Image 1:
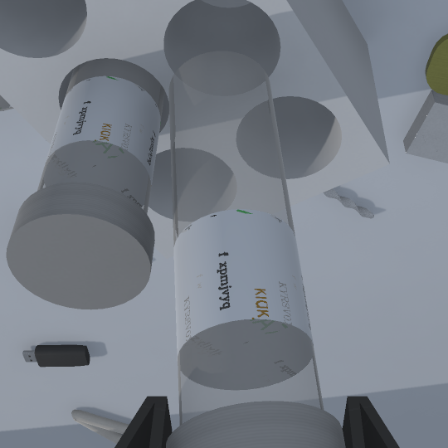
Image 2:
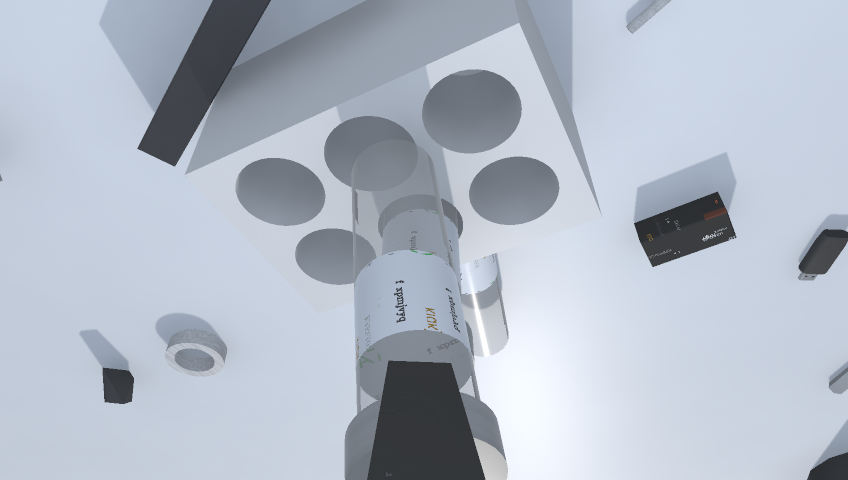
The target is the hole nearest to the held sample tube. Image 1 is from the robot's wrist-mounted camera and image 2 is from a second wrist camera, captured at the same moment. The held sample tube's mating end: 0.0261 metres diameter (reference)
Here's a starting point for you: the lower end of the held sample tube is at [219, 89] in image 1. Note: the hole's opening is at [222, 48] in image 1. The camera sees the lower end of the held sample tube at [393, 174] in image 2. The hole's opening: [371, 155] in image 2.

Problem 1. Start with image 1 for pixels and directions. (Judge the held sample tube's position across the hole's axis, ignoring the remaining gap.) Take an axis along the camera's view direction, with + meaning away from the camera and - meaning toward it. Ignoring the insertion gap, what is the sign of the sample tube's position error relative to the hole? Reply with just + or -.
+
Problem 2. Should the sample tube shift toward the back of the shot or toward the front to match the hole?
Toward the front
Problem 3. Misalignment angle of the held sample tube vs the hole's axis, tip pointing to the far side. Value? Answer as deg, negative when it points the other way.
-4
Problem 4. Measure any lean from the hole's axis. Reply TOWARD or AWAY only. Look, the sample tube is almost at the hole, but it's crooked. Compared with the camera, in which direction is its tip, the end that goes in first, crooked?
TOWARD
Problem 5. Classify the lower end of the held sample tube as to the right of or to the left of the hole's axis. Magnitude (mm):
0 mm
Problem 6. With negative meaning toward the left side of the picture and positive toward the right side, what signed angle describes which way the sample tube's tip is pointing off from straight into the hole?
-6°
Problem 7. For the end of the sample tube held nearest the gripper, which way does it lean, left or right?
right
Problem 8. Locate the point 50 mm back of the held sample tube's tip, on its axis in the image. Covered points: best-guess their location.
[234, 241]
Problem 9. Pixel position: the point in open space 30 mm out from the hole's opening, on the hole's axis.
[217, 119]
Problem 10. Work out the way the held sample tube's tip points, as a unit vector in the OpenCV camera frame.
[-0.10, -0.76, 0.65]
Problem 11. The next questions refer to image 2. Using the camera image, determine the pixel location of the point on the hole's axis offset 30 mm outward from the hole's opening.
[365, 219]
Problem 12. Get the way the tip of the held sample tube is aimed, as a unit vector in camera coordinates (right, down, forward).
[-0.08, -0.64, 0.77]
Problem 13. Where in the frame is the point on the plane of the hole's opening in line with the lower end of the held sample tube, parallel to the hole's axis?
[394, 158]
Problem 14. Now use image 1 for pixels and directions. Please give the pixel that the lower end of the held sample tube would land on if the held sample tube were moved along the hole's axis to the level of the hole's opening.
[220, 72]
